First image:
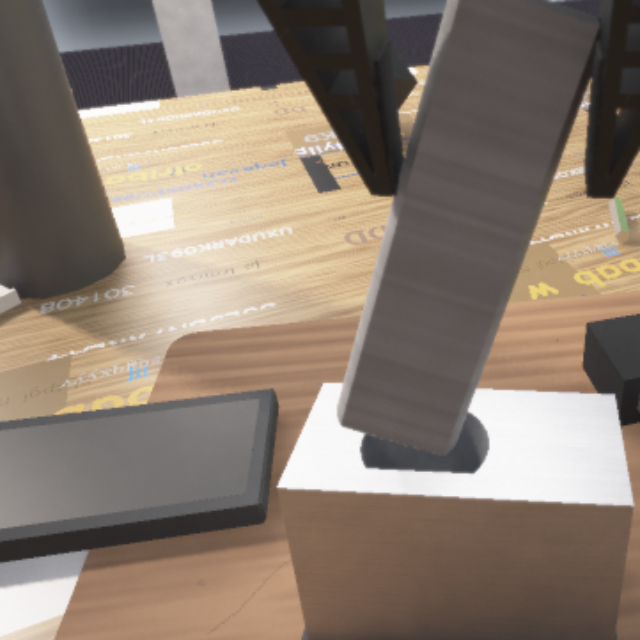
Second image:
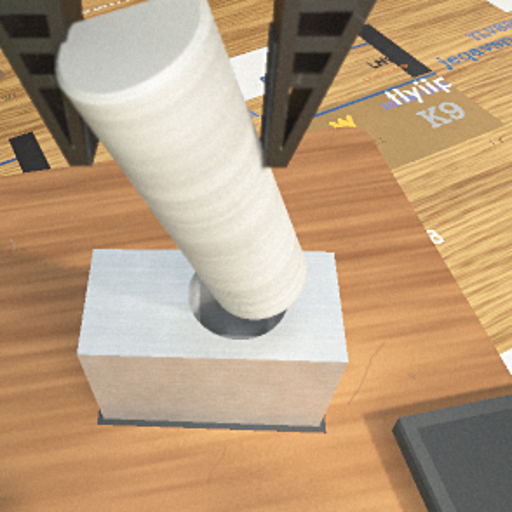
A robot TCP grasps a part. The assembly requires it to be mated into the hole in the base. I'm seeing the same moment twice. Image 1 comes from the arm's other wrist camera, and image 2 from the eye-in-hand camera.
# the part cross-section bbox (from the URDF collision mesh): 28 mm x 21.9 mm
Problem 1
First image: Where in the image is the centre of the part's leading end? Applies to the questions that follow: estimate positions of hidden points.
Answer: (397, 423)
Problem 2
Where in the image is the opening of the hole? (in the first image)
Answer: (425, 443)
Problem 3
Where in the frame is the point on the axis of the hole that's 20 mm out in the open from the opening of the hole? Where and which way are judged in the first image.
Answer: (421, 373)
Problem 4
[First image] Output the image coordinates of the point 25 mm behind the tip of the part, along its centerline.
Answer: (427, 329)
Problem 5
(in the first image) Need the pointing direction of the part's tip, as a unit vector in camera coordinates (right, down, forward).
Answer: [-0.30, 0.87, 0.38]
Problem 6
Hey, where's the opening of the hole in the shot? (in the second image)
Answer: (237, 294)
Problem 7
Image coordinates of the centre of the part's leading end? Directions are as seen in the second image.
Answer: (258, 275)
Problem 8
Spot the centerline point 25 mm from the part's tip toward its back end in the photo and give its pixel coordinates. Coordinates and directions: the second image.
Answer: (235, 233)
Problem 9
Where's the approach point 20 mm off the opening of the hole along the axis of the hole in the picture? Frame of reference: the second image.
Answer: (240, 256)
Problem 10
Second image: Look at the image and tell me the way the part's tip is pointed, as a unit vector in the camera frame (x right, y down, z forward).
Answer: [0.36, 0.49, 0.80]
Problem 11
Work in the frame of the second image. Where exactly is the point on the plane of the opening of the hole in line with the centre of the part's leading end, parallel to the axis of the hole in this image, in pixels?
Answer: (256, 288)
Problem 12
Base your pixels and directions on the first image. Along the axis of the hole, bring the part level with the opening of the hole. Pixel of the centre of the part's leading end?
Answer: (399, 447)
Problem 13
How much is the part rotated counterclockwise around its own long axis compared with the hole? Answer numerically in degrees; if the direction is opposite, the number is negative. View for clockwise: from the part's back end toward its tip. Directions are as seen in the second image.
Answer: 0.0
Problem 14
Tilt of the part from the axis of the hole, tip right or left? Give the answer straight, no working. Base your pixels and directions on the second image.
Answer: Right
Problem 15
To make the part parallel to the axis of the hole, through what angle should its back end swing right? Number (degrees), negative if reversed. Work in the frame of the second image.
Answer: 16.5
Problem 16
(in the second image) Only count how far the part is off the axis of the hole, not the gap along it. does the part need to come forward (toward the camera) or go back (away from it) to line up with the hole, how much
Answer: forward, 2.6 mm
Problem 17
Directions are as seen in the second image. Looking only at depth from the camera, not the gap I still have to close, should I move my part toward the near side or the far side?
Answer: Toward the near side.
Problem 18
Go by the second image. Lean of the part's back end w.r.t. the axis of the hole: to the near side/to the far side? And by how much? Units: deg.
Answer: 7.7 deg to the near side
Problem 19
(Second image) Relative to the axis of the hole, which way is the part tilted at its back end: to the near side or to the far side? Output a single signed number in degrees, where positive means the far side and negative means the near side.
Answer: -7.7
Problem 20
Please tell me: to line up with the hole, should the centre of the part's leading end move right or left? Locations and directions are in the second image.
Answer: Left
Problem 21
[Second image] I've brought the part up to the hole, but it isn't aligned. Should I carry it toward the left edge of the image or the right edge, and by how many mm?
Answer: The left edge, 5.5 mm
